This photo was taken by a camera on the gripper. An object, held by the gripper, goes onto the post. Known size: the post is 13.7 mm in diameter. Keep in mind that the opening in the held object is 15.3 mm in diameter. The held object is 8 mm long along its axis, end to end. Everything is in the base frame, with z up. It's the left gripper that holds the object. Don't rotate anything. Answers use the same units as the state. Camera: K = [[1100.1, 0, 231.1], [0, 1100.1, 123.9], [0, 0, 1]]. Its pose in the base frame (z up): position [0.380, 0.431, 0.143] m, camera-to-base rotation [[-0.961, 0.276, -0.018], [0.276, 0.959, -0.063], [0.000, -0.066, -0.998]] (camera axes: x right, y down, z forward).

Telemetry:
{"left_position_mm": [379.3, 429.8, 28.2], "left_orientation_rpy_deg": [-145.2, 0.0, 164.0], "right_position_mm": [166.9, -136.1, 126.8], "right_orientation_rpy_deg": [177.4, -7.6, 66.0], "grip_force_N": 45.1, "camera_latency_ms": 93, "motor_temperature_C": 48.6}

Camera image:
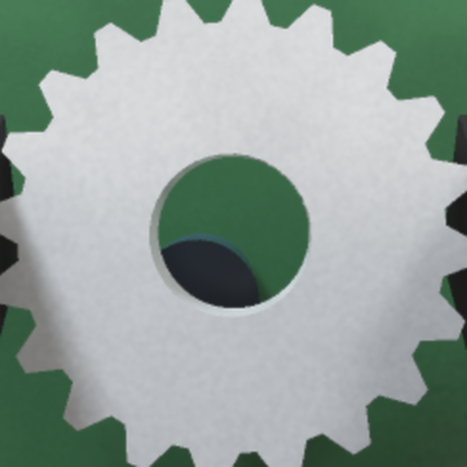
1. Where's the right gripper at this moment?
[166.9, -136.1, 126.8]
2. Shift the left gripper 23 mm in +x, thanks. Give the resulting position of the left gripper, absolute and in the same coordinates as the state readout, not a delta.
[402.3, 429.8, 28.2]
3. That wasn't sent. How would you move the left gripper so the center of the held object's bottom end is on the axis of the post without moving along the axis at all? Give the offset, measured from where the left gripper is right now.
[6.0, 6.5, 0.0]
